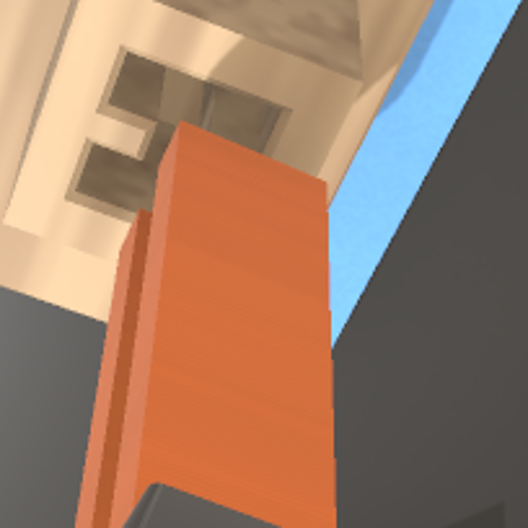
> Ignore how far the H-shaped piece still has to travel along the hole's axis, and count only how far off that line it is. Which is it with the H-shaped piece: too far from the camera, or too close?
Too far from the camera, 3.0 mm.
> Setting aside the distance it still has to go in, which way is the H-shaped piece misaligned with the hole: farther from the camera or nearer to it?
Farther
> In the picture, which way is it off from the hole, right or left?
right
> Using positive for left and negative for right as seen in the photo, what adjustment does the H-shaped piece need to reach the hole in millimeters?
+4.1 mm
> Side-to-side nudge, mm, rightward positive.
-4.1 mm
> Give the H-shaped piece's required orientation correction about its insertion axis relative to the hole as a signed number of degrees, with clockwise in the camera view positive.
-2°
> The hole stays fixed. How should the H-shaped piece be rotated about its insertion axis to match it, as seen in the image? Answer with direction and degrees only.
counterclockwise 2 degrees
